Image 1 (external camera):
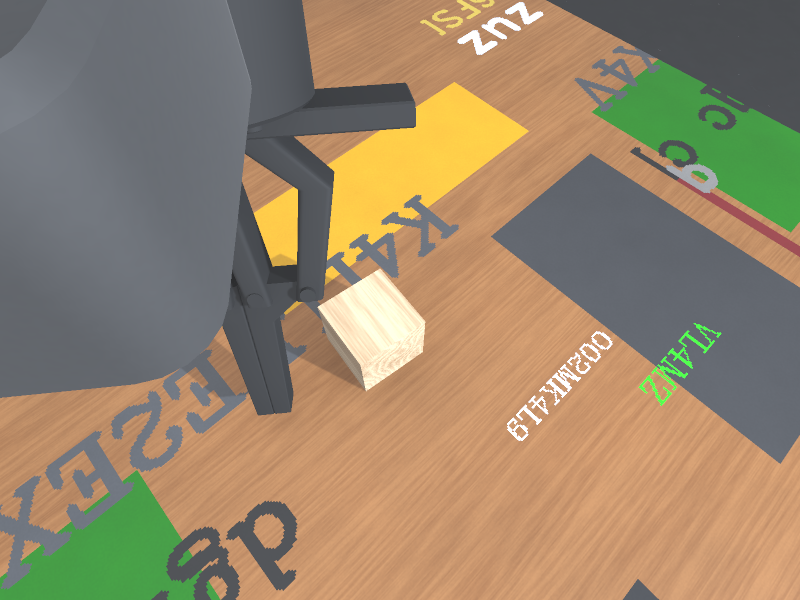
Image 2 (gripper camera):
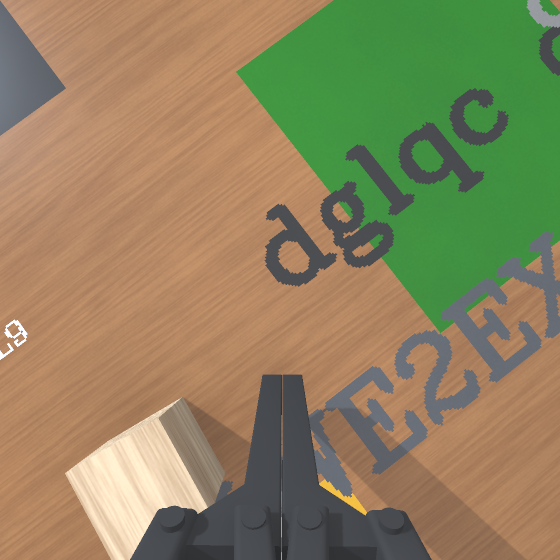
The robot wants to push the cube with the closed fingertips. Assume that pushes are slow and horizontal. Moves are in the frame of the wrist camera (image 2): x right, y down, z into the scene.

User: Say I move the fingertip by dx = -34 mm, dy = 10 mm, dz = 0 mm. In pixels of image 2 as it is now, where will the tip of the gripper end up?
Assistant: [168, 421]

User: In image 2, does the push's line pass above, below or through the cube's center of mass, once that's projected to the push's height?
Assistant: Above it

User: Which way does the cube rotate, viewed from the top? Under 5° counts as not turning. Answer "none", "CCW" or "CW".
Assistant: CCW

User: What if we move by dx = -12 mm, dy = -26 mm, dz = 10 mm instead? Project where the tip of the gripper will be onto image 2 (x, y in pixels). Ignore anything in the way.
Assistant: [245, 301]
